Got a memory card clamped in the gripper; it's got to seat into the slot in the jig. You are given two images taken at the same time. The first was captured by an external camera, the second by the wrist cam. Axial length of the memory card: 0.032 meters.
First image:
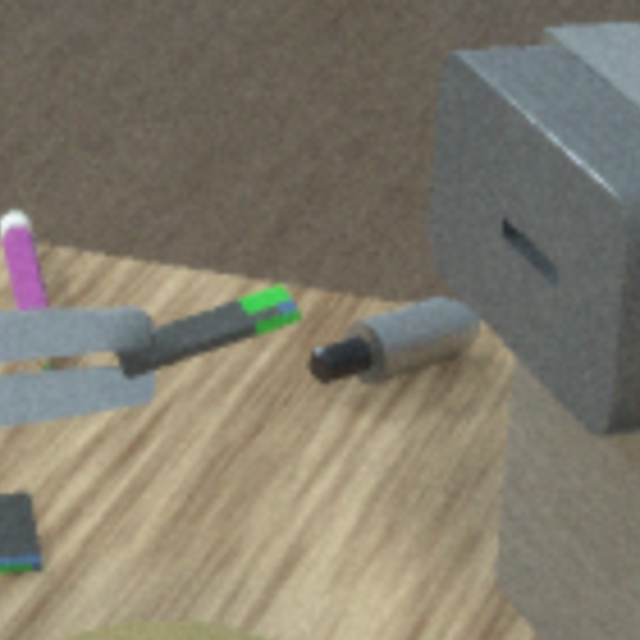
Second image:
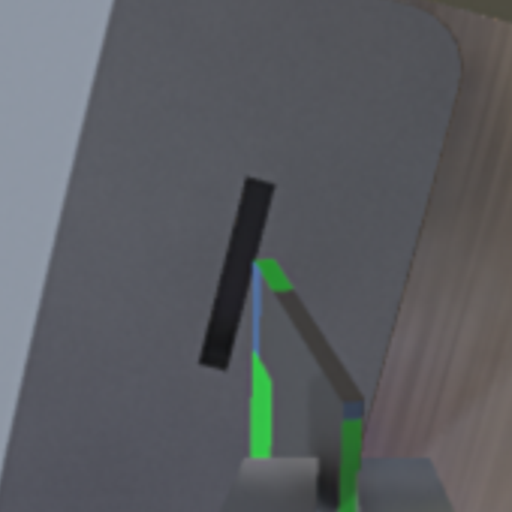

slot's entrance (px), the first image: [529, 252]
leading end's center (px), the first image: [292, 301]
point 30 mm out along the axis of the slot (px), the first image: [375, 265]
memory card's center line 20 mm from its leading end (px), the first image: [184, 338]
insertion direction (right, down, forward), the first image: [0.90, -0.04, 0.43]
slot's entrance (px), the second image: [236, 275]
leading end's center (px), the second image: [261, 366]
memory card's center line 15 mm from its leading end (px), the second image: [298, 432]
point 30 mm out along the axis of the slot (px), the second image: [220, 323]
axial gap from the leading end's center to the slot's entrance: 45 mm
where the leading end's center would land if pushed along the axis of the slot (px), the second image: [277, 284]
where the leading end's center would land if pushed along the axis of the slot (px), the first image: [527, 280]
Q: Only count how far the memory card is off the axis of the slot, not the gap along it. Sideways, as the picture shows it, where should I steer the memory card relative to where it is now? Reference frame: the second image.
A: Further left
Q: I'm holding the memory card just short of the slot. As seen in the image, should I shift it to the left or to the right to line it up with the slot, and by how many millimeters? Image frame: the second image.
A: To the left, 5 mm
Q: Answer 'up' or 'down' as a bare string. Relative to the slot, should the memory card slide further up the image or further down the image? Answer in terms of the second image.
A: up
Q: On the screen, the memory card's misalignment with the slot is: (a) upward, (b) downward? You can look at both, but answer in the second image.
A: (b) downward
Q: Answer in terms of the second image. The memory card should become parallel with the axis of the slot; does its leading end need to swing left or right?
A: right
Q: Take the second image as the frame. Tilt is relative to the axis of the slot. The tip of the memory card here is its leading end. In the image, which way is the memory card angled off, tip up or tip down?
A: Tip up
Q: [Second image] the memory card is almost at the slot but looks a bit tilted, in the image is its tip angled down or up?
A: its tip is angled up.
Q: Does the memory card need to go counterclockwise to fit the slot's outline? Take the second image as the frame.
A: No
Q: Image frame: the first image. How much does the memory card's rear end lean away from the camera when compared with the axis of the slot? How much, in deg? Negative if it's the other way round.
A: 15
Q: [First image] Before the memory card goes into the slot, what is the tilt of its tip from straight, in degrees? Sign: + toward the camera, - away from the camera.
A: +15°
